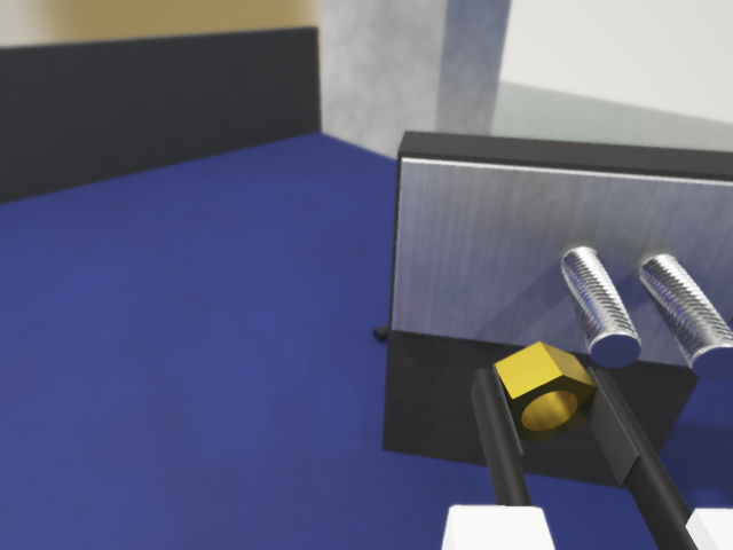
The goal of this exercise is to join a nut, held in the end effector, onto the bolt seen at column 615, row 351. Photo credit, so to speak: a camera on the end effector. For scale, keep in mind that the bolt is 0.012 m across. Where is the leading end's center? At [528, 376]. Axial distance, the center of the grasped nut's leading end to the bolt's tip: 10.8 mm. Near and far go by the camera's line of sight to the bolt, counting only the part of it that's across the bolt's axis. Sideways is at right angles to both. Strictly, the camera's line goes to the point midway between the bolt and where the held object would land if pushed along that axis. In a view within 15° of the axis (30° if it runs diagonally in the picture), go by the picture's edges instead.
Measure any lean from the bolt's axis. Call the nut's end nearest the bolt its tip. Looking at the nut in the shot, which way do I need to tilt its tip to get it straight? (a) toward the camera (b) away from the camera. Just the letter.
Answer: b
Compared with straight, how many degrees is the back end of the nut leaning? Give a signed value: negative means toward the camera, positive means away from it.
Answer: +10°
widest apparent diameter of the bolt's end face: 52 px
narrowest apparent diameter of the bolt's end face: 36 px
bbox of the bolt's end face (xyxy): [590, 332, 642, 368]
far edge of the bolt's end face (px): [619, 368]
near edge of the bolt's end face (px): [611, 333]
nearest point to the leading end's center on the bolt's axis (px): [628, 383]
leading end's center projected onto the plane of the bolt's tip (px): [523, 345]
